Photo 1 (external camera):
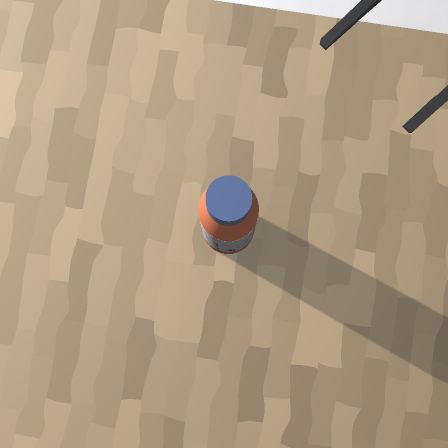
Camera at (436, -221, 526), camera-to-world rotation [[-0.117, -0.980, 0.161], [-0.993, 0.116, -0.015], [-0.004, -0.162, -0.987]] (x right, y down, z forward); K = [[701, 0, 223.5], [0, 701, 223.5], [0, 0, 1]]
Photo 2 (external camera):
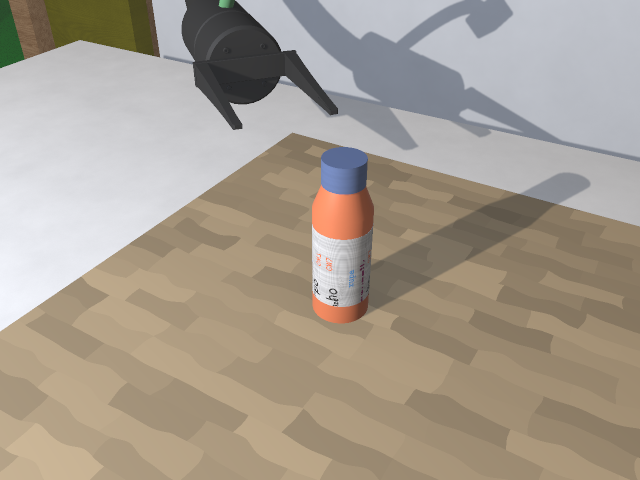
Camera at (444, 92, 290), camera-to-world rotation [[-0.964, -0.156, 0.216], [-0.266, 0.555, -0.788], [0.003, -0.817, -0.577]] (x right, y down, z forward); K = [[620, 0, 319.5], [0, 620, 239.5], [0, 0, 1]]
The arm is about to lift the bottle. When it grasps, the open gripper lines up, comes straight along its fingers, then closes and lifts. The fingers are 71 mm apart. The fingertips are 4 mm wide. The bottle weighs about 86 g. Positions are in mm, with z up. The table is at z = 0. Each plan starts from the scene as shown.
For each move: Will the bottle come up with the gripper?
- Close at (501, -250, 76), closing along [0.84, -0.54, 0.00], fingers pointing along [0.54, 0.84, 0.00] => No.
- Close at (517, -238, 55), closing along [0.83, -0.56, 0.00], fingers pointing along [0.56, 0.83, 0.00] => Yes.
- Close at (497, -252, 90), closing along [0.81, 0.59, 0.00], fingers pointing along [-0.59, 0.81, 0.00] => No.
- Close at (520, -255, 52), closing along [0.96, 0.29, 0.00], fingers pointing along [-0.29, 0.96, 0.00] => No.
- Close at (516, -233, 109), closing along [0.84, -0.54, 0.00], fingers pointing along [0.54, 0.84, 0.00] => Yes.
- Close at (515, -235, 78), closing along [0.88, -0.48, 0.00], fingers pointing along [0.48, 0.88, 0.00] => Yes.
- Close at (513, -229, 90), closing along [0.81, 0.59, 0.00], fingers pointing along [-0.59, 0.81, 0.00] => Yes.
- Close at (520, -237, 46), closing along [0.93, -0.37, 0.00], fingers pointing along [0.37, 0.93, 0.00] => Yes.
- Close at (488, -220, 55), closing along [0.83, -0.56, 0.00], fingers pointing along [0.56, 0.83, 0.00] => No.
